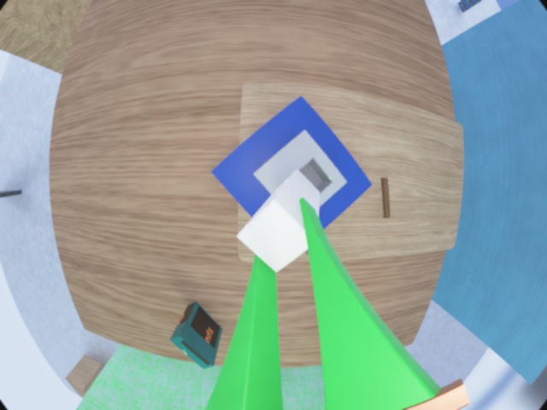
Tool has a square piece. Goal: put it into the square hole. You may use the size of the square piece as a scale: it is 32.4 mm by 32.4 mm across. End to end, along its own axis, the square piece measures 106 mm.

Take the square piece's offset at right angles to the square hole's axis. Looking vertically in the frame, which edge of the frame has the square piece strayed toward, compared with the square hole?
The bottom edge
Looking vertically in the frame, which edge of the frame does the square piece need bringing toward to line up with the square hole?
The top edge
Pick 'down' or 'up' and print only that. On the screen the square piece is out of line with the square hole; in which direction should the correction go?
up
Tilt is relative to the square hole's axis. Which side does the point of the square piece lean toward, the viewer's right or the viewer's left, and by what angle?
The viewer's right, 16°
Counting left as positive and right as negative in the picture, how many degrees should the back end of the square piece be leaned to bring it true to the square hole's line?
-16°
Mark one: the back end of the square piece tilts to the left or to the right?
left
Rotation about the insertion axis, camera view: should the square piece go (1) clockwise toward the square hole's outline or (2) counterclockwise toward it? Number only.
1
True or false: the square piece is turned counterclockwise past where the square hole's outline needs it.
True
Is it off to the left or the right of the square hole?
left
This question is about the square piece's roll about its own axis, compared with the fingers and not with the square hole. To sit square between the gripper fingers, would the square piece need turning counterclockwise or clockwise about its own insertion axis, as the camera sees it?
Clockwise
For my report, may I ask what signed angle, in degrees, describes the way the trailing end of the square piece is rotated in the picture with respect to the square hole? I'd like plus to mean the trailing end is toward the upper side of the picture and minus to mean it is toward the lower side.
-10°
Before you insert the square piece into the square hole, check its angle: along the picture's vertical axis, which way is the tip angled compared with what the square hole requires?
Up
